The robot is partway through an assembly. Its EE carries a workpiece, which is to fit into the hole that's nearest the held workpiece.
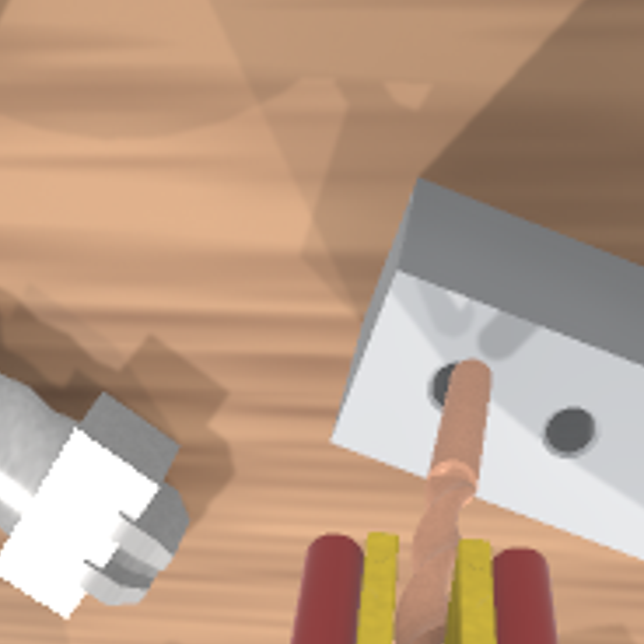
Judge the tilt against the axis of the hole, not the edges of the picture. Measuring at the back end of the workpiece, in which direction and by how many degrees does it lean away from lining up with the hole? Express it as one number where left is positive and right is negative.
+3°
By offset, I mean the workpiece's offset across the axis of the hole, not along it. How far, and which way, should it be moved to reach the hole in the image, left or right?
1.6 mm left
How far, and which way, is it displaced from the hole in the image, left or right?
1.6 mm right
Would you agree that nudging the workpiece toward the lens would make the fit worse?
Yes
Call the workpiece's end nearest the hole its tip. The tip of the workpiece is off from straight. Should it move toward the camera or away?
toward
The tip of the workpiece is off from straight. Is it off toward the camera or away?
away
